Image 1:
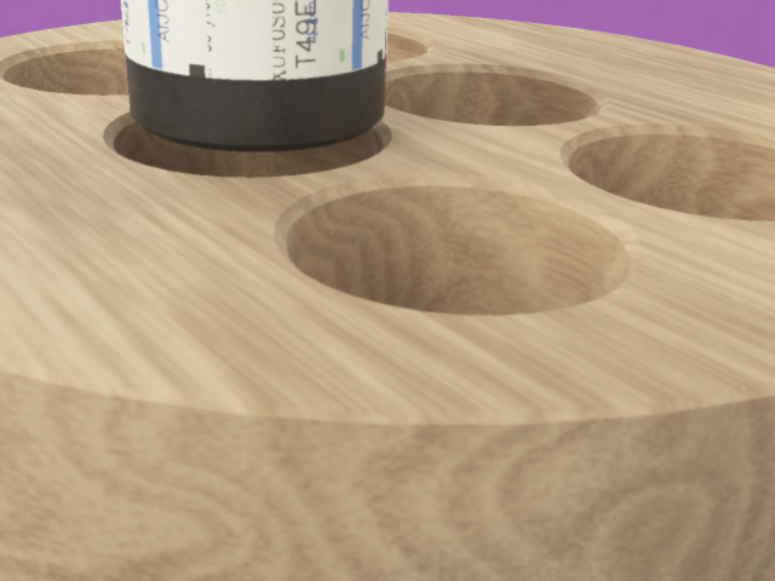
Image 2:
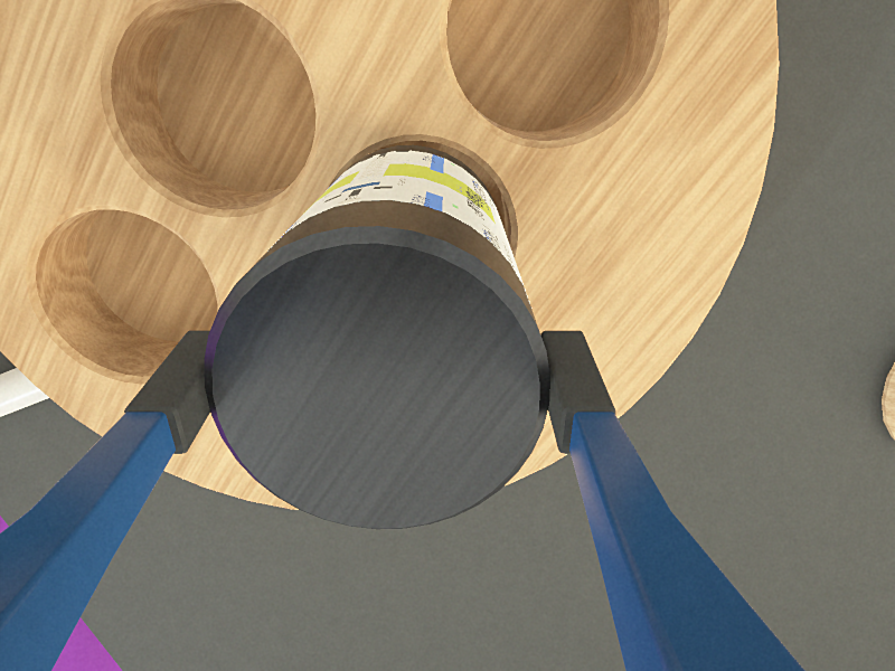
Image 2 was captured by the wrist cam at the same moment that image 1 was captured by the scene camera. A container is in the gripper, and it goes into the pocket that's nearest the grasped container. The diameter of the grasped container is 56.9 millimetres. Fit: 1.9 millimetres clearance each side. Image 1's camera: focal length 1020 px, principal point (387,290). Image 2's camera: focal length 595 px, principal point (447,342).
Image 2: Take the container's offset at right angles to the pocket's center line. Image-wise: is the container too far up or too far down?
Too far up

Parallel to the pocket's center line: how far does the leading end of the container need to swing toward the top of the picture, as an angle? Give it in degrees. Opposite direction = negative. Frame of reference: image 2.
0

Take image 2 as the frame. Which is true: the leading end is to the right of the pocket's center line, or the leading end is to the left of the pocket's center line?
Left

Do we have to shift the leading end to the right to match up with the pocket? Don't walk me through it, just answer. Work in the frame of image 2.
Yes

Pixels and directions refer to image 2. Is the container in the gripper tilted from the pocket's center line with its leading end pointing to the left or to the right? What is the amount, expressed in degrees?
0°
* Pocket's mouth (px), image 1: (250,130)
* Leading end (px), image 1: (259,116)
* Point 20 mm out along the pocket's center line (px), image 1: (248,41)
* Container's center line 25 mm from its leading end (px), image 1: (256,3)
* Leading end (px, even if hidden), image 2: (411,237)
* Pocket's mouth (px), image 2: (418,239)
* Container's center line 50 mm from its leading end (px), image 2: (400,291)
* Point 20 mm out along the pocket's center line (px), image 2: (415,256)
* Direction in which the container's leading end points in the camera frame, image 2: [0.00, -0.42, 0.91]
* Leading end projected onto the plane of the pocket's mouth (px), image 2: (411,235)
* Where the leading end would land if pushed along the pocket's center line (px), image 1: (259,128)
